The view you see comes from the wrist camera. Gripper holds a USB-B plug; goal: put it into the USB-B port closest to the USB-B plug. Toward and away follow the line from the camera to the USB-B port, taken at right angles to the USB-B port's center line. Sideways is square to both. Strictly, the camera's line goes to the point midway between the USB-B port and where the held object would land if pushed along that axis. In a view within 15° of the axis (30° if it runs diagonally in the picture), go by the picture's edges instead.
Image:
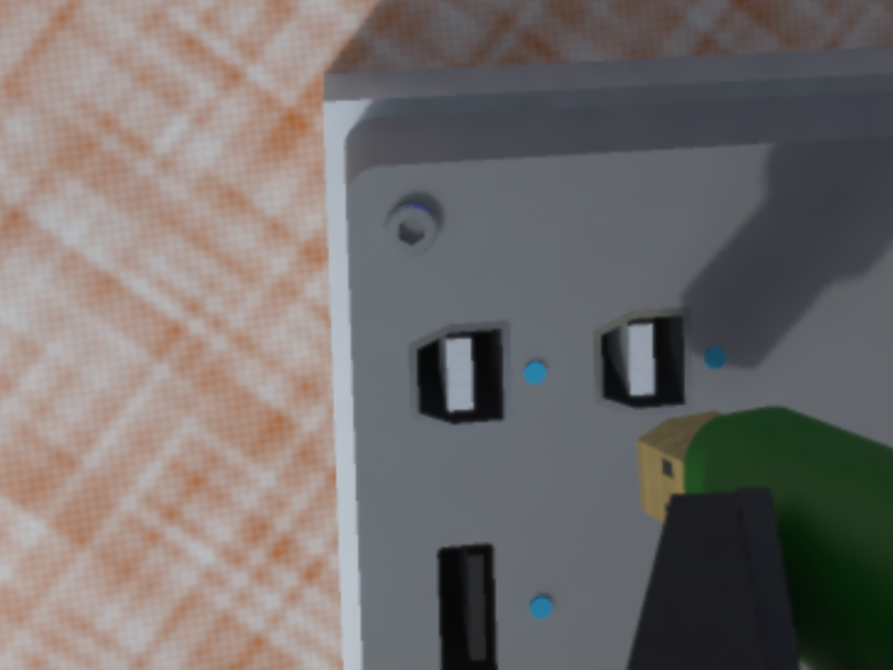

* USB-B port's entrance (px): x=643, y=363
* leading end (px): x=677, y=466
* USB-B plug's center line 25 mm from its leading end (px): x=847, y=553
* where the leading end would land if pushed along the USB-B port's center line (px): x=649, y=415

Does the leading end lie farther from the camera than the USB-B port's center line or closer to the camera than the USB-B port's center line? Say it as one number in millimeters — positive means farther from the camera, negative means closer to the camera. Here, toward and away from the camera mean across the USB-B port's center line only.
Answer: 4.5

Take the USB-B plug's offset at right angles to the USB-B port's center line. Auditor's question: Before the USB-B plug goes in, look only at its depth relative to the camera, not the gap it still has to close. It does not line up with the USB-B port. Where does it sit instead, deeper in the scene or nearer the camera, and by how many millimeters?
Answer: Deeper in the scene, 4.5 mm

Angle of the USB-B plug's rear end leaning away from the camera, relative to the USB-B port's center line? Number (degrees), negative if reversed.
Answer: -1

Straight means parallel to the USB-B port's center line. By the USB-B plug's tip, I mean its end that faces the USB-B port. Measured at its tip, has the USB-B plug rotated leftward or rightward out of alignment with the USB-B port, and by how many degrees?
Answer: Leftward, 16°
